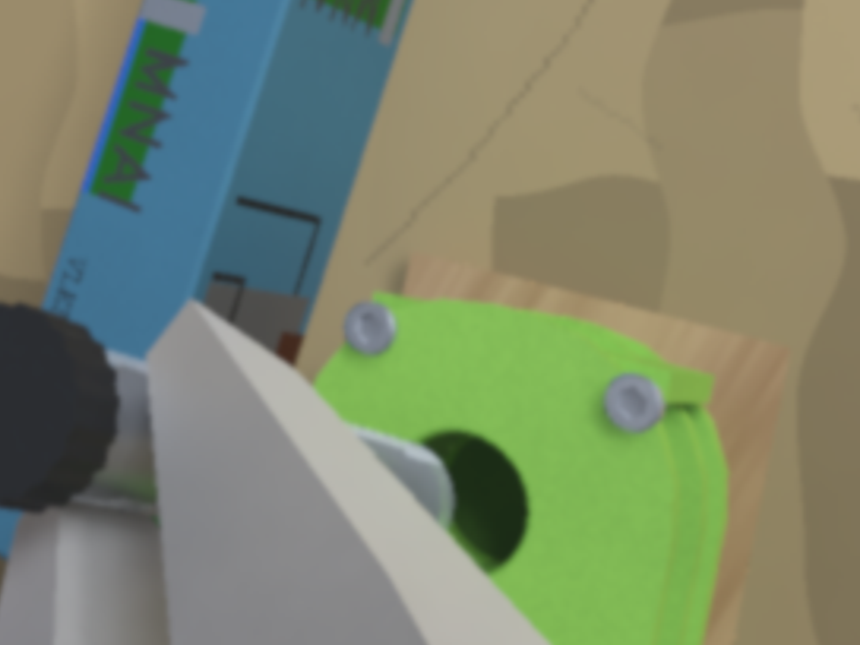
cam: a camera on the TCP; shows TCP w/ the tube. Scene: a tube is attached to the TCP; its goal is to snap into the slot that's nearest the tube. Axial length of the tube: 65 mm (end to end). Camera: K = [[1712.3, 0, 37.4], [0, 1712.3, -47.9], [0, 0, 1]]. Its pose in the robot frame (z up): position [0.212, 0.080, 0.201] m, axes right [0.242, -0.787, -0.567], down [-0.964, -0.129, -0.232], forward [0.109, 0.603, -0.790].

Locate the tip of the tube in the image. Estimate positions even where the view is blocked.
(404, 500)
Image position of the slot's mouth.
(456, 504)
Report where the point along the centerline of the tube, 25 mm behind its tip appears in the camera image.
(278, 469)
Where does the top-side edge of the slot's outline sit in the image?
(439, 433)
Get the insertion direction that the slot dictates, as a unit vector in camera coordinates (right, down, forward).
[0.50, 0.22, 0.84]
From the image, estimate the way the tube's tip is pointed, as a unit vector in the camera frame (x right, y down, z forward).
[0.58, 0.34, 0.74]
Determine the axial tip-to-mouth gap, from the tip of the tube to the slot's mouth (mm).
6.5
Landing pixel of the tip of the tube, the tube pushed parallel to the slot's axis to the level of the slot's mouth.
(424, 497)
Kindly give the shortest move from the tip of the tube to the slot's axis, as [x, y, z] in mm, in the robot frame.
[0.3, -3.1, -0.3]
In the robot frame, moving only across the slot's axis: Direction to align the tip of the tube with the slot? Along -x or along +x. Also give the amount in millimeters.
0.3 mm +x
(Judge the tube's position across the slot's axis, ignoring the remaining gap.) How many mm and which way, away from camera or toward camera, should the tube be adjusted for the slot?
2.9 mm toward the camera.
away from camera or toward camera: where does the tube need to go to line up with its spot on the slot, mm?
toward camera, 2.9 mm
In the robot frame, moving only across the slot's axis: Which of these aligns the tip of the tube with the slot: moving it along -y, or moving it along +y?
-y
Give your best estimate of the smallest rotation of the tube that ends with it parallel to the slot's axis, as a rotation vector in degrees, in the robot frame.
[8, -6, -1]
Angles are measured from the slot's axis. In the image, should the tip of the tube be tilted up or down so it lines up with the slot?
up
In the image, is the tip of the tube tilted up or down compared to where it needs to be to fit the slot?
down
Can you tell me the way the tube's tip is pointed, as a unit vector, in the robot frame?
[-0.11, -0.06, -0.99]
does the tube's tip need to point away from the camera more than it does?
yes
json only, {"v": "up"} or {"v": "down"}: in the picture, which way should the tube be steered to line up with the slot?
{"v": "down"}
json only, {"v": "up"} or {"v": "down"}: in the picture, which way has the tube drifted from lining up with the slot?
{"v": "up"}
